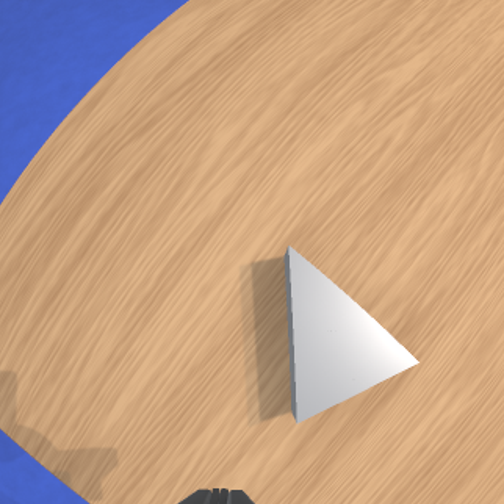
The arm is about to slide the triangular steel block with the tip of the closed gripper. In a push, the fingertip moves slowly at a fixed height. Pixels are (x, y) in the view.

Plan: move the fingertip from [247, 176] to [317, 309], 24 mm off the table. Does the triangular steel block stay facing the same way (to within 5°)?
Yes.

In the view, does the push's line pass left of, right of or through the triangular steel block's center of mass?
Through it

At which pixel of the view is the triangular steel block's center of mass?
[331, 342]
